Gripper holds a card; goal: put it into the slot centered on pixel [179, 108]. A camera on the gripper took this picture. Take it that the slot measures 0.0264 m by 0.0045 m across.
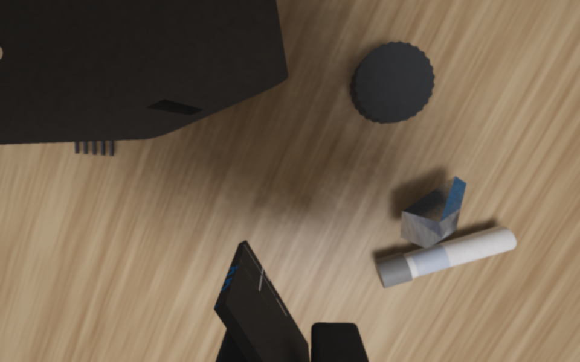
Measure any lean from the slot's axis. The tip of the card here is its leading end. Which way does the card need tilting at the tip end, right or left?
Right
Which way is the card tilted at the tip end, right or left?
Left
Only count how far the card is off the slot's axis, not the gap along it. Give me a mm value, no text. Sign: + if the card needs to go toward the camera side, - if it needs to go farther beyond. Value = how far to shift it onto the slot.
-23.0
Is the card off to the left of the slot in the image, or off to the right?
It's off to the left.
